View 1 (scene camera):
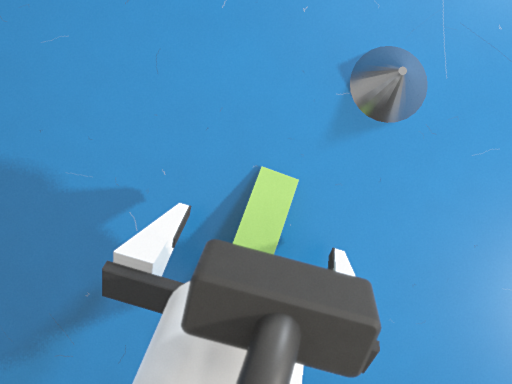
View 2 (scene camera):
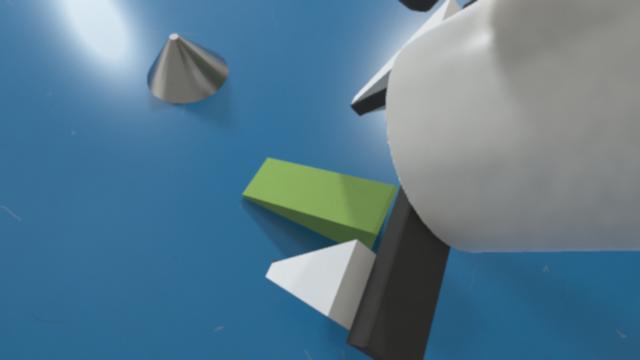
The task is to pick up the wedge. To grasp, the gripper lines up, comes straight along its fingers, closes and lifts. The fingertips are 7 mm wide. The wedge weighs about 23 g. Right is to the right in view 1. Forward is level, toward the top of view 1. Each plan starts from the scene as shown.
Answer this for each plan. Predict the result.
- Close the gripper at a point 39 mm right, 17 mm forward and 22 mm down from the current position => A finger hits the wedge on the way in.
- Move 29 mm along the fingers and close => It's held firmly, and lifts cleanly.
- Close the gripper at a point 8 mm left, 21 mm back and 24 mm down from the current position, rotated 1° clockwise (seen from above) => It's held firmly, and lifts cleanly.
